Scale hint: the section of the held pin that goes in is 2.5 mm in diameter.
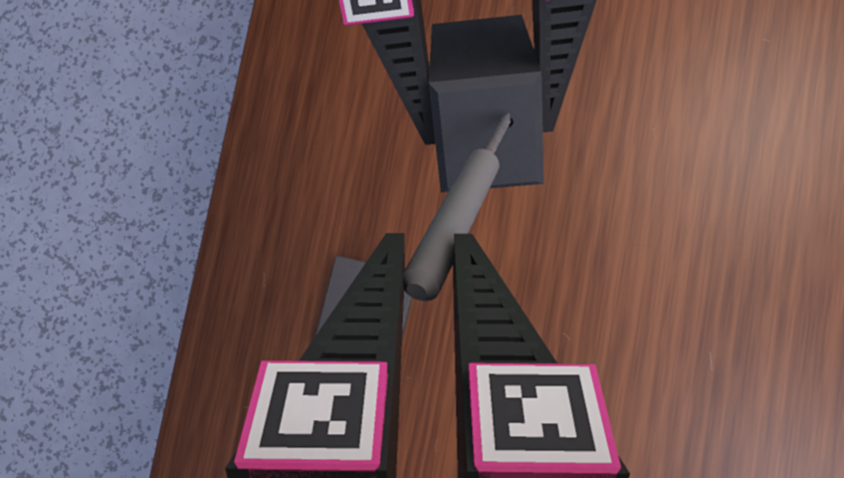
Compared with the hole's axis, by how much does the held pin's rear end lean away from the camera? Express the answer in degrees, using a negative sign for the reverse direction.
1

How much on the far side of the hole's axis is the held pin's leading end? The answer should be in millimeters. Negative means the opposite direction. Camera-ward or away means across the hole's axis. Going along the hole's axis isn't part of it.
-3

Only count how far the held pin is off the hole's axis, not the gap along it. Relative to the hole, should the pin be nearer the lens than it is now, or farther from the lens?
Farther
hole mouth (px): (507, 122)
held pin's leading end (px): (508, 113)
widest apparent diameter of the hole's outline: 11 px
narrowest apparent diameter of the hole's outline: 10 px
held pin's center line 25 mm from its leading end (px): (484, 161)
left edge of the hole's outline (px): (502, 123)
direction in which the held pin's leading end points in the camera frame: [0.32, -0.58, 0.75]
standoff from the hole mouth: 1 mm
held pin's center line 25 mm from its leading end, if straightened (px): (517, 155)
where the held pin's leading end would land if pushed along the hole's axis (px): (508, 112)
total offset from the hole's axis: 3 mm
